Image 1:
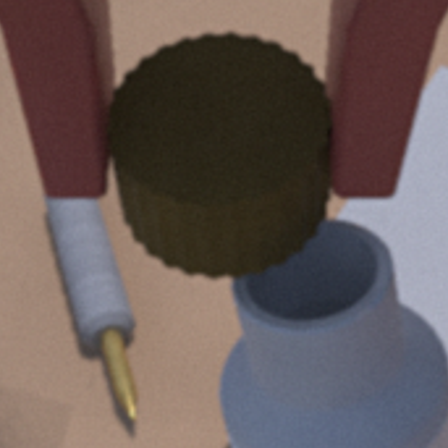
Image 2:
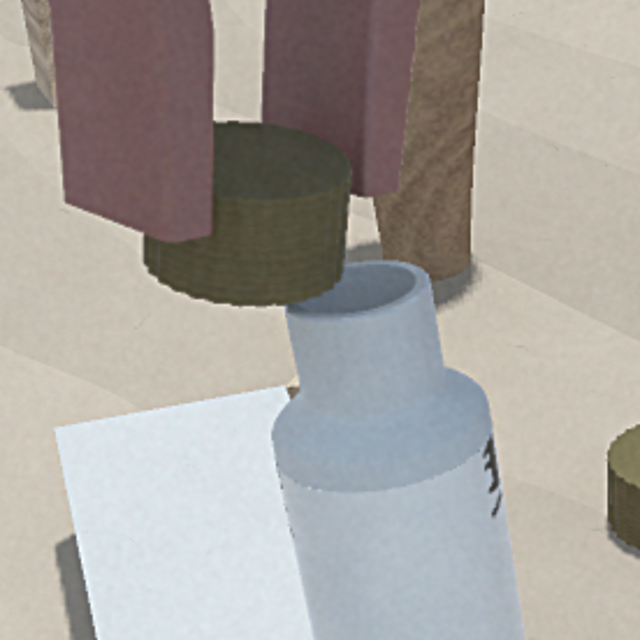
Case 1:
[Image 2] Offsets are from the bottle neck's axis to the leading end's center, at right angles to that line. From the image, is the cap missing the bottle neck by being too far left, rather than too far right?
Yes
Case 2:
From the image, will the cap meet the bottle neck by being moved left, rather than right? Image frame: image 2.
No
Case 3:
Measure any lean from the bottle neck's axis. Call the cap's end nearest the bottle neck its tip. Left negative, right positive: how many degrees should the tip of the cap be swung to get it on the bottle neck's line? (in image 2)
14°
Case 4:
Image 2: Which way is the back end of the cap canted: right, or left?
It's canted right.
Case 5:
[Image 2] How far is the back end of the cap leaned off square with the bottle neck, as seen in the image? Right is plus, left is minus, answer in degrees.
14°
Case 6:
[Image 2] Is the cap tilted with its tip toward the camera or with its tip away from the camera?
It's tilted 5° with its tip away from the camera.
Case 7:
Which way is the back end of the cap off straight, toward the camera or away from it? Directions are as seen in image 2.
Toward the camera, by 5°.
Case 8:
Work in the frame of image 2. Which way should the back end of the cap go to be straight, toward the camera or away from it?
Away from the camera, by 5°.
